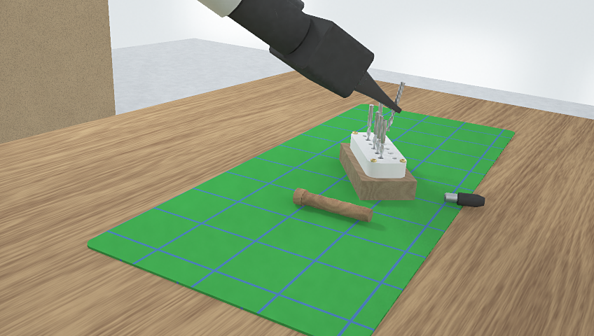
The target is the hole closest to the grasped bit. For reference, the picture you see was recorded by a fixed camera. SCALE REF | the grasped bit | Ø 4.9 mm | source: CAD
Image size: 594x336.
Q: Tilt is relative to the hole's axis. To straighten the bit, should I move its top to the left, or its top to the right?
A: Top to the left
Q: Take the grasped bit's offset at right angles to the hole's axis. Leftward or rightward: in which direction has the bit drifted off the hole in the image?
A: Leftward
